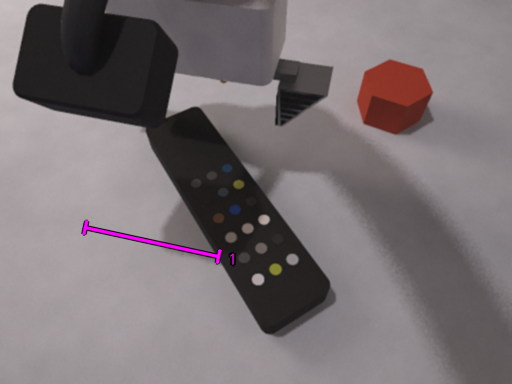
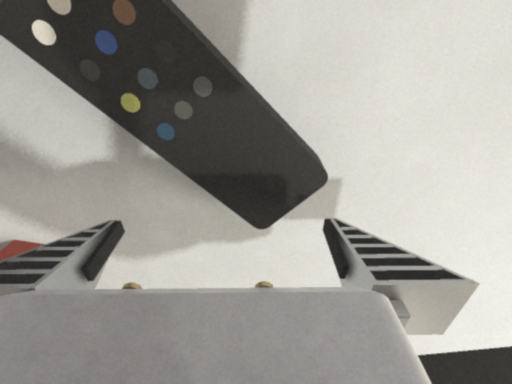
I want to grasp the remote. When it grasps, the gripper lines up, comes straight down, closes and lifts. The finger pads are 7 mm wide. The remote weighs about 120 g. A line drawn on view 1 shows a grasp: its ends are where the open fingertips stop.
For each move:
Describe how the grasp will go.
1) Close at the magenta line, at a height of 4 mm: A finger hits the remote on the way in.
